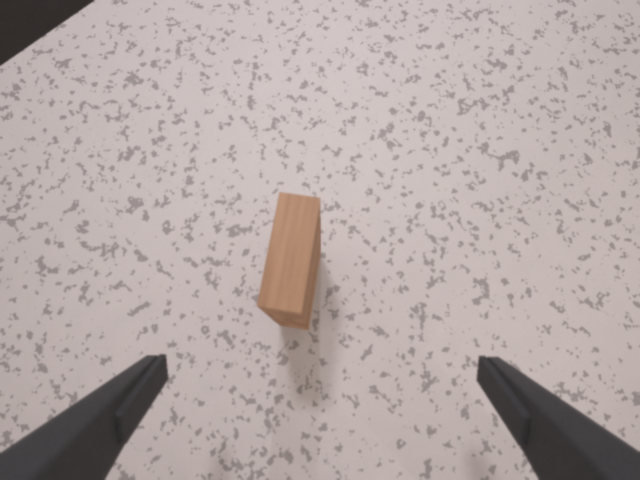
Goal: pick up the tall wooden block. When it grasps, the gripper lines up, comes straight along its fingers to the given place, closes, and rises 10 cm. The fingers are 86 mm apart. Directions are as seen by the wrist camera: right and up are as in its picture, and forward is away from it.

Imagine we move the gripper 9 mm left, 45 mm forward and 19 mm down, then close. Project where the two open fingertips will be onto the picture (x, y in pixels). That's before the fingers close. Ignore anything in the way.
(189, 378) and (409, 379)

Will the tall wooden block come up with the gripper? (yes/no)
no

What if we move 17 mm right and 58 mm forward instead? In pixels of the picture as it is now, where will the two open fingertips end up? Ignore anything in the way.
(260, 323) and (465, 324)

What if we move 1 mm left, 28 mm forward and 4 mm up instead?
(194, 328) and (441, 329)
